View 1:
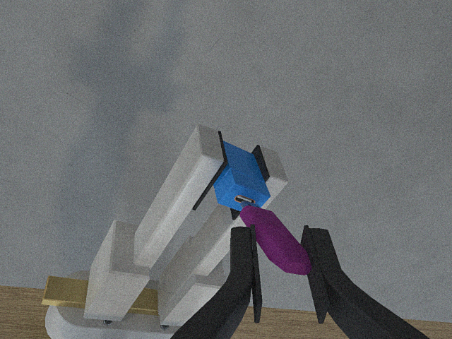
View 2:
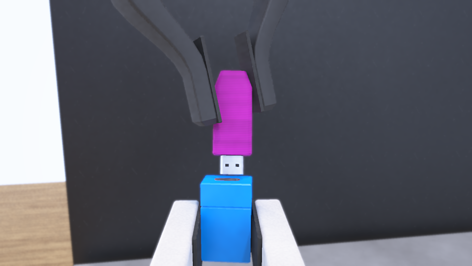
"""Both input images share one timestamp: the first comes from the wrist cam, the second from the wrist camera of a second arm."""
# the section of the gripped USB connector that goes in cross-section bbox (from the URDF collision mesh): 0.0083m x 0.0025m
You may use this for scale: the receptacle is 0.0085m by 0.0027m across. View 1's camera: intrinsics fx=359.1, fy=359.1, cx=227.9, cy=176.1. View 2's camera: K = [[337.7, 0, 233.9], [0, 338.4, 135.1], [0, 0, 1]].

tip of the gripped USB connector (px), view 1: (249, 204)
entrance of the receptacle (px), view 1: (244, 200)
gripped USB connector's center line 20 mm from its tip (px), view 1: (271, 234)
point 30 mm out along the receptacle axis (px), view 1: (266, 265)
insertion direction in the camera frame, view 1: [-0.19, -0.64, 0.75]
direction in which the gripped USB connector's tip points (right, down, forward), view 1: [-0.32, -0.42, 0.85]
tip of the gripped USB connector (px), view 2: (231, 174)
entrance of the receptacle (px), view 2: (227, 179)
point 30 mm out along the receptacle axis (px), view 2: (227, 94)
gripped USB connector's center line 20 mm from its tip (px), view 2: (232, 119)
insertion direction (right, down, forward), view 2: [0.00, 0.99, 0.13]
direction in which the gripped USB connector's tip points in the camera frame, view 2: [-0.01, 0.99, -0.14]
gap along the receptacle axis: 2 mm
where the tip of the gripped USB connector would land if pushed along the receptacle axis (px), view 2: (231, 179)
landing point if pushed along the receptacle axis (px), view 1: (248, 201)
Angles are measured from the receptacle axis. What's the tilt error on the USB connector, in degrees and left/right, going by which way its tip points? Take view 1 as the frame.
11.3° left
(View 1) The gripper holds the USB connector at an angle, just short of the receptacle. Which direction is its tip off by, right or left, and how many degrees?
Left, 11.3 degrees
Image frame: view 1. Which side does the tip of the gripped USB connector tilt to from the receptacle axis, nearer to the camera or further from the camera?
further
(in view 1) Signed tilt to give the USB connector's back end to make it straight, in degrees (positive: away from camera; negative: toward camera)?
+10.8°
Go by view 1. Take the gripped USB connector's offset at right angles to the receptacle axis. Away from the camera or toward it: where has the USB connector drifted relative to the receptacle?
Away from it
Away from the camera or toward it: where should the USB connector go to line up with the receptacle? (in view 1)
Toward it
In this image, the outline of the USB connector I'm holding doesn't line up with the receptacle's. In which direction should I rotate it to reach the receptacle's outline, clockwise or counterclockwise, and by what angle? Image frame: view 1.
Clockwise, 5.8°.
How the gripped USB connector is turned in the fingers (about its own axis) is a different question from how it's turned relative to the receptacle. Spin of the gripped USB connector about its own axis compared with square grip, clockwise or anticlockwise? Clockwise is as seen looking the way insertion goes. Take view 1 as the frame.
clockwise
